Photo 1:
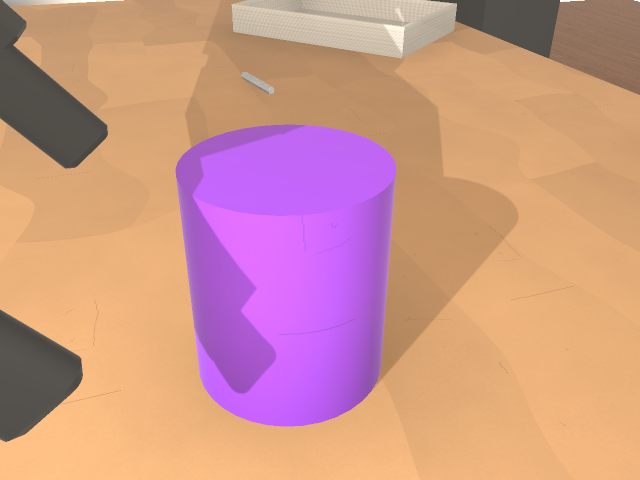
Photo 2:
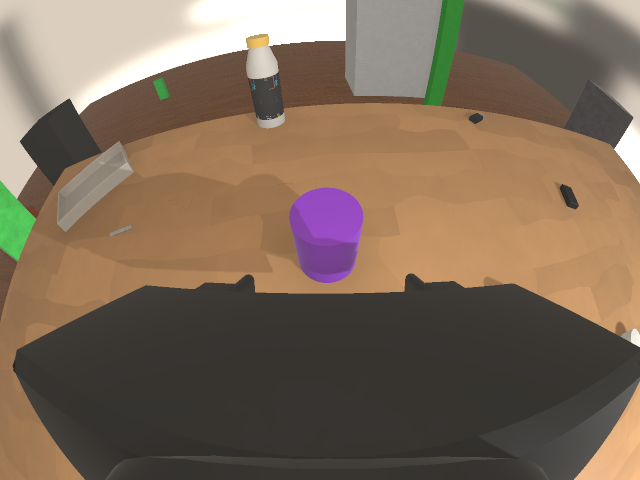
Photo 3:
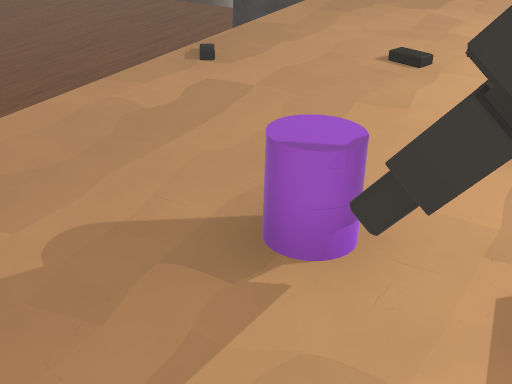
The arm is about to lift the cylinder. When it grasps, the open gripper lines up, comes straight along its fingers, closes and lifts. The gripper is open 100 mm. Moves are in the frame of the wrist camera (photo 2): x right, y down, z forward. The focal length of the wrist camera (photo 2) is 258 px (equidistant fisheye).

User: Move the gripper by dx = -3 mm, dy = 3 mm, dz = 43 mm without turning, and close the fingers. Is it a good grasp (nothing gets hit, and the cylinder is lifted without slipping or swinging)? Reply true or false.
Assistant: false

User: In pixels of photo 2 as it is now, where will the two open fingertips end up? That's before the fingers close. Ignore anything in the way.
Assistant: [264, 281] and [384, 280]

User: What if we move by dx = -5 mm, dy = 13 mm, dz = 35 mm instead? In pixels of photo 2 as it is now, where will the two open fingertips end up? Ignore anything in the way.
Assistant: [260, 294] and [383, 294]

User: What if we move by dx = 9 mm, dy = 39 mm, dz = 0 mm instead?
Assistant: [271, 340] and [412, 338]
